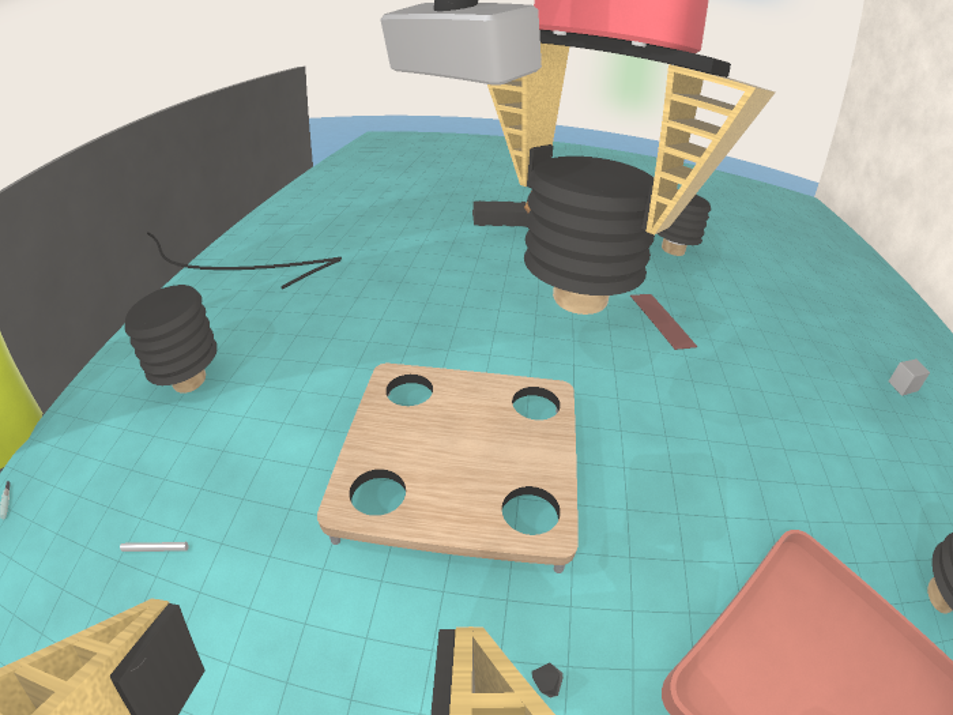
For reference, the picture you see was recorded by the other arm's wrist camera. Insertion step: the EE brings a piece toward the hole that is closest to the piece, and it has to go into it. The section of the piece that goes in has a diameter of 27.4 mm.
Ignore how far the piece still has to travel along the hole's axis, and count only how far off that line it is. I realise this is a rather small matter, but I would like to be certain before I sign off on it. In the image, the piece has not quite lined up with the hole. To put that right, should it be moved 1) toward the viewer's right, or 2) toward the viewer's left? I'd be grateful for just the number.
2
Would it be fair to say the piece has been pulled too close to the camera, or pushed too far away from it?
pushed
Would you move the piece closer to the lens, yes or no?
Yes
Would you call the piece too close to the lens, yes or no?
No
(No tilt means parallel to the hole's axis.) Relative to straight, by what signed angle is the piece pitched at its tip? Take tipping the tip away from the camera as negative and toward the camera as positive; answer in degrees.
-3°
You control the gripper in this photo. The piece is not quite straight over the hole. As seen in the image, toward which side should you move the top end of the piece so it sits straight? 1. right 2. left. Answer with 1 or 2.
1
